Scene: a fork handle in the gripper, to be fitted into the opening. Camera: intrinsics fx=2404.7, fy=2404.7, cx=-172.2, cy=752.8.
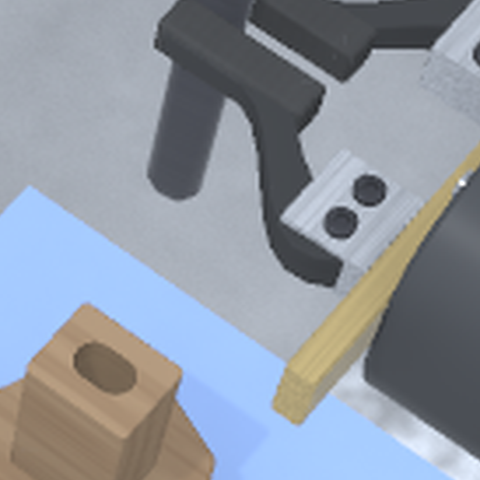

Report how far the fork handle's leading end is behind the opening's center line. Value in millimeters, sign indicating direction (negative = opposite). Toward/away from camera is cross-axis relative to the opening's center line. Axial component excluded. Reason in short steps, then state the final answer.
Lower end at (171, 190), opening at (105, 368)
Gap along the axis ≈ 57.5 mm
Pushed straight in, it lands at (131, 347)
Its miss has a component of 26.9 px away from the viewer
Scale that way ≈ 4.09 px/mm
Offset = 26.9 / 4.09 = 6.6 mm
Final answer: 6.6

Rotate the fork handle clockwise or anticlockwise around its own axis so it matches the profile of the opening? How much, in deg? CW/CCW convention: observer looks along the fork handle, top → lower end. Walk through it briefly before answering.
Across its lower end, its midline runs from (155, 183) to (186, 197)
Matched to the opening, that would run from (157, 180) to (185, 199)
So it's rolled about 11° anticlockwise
Final answer: 11 deg clockwise

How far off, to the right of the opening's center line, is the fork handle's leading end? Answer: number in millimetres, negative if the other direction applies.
4.3

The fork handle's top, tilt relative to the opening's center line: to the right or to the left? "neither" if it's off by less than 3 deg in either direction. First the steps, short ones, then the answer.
Lower end at (171, 190)
50 mm back along its center line: (214, 21)
If it were straight, that would be at (214, 21)
The difference has a component of 0.0 px to the right
At about 5.87 px/mm, that's 0.0 / 5.87 = 0.0 mm
Its top leans asin(0.0 / 50) = 0° that way
Final answer: neither

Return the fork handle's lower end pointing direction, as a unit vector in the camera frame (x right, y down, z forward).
[-0.02, 0.36, 0.93]
